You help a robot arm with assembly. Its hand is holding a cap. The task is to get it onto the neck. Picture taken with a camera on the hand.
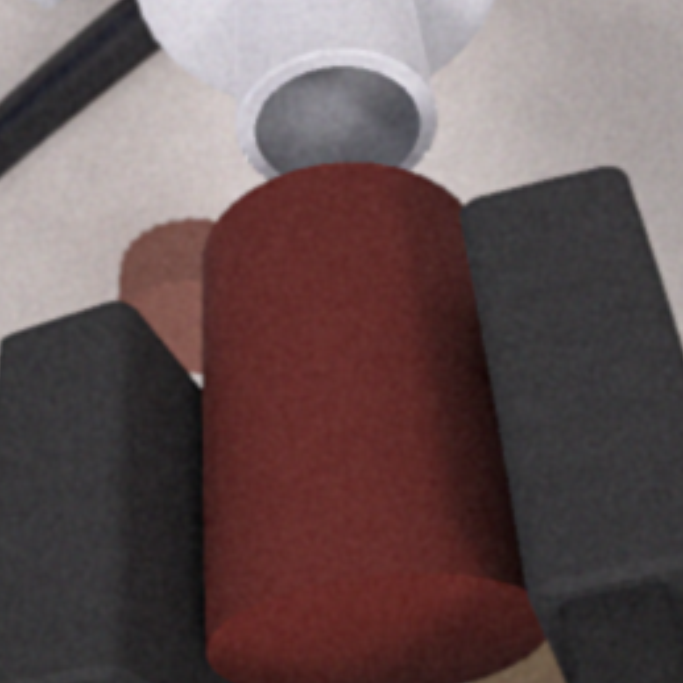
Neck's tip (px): (337, 130)
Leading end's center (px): (341, 260)
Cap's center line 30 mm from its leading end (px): (380, 643)
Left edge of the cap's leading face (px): (203, 276)
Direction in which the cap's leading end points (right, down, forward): [-0.07, -0.88, 0.47]
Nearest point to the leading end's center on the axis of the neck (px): (352, 256)
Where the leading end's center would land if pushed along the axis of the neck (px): (328, 134)
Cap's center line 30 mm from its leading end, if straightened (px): (378, 644)
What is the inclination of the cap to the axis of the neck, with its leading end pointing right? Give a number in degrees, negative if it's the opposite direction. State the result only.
0
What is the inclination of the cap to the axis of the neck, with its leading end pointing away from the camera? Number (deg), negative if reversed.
0
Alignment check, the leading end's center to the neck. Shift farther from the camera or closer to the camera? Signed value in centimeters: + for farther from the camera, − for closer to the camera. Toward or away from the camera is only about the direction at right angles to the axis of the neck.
-0.04
